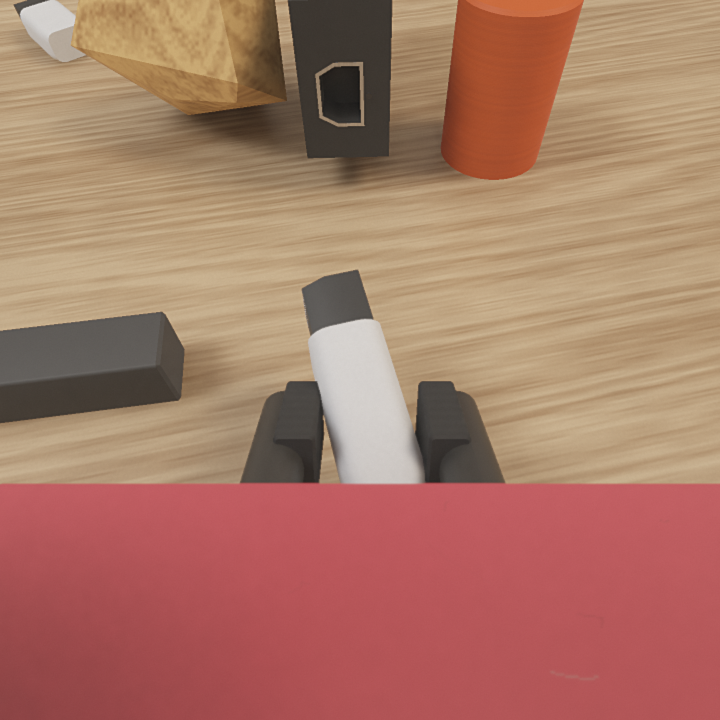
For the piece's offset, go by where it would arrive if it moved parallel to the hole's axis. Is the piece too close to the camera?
Yes.
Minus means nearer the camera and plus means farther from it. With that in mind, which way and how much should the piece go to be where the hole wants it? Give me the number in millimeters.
+0.7 mm
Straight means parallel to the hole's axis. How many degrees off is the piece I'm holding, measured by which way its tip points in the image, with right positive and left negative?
-15°
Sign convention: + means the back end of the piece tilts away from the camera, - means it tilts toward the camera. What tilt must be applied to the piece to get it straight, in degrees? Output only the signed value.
-8
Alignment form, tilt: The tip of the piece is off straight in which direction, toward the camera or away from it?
The tip is off straight by 8° toward the camera.
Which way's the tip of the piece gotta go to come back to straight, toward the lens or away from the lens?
Away
